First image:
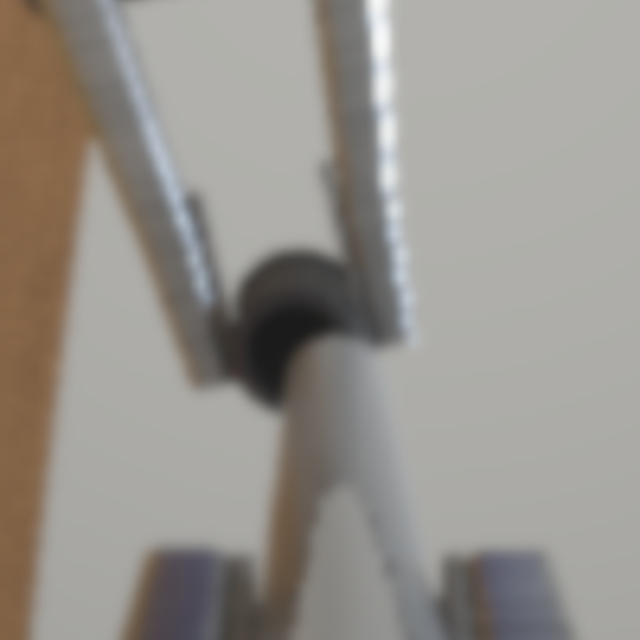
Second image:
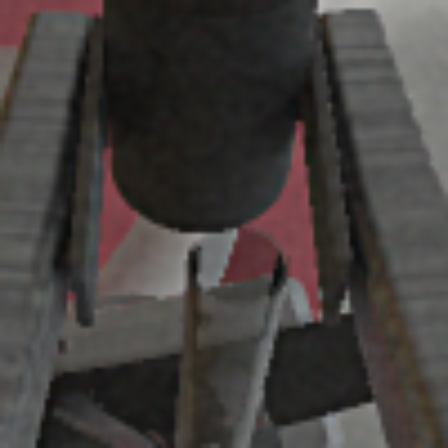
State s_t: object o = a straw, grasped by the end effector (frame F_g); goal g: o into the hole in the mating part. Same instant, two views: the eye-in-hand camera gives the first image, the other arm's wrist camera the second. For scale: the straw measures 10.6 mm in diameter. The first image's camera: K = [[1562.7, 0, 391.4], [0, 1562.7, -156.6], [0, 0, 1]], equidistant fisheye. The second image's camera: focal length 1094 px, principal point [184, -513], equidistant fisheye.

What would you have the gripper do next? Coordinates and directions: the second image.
Shift the straw 4.6 mm left and 1.2 mm closer to the camera. Then push it straight in.

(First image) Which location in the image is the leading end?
[337, 385]

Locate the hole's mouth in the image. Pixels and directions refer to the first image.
[295, 353]

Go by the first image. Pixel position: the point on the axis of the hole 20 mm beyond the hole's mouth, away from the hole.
[292, 384]

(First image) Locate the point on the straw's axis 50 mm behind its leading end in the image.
[342, 513]

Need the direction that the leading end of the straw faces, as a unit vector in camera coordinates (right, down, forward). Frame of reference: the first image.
[-0.04, 0.15, 0.99]

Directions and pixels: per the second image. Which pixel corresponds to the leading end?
[238, 265]

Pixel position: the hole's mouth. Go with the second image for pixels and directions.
[200, 161]

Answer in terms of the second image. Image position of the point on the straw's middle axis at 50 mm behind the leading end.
[216, 415]

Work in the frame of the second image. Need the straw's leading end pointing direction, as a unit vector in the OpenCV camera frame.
[0.02, -0.93, -0.37]

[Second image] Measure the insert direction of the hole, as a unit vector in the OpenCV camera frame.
[0.02, -0.93, -0.37]

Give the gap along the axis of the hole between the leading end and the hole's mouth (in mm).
22.4 mm

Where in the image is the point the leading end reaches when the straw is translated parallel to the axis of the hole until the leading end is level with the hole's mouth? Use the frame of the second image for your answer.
[253, 155]

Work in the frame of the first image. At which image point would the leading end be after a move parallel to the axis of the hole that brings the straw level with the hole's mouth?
[335, 350]

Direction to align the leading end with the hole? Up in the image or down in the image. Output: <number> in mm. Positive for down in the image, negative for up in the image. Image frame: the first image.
0.4

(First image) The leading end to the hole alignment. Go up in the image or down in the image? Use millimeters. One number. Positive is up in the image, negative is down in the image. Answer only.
-0.4
